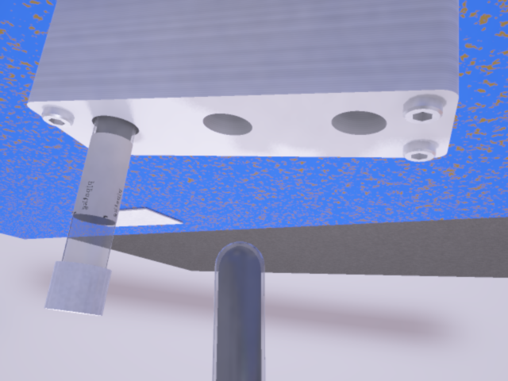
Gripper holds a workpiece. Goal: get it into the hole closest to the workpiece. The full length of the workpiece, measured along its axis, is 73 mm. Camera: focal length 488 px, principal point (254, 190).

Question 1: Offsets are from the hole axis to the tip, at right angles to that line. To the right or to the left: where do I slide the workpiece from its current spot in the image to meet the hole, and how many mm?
To the left, 5.6 mm
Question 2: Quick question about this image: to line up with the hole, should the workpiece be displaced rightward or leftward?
It should be displaced leftward.
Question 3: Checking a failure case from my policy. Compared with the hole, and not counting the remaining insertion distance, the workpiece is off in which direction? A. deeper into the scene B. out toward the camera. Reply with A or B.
B
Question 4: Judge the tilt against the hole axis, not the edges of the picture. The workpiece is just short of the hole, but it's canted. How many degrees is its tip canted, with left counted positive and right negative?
+7°
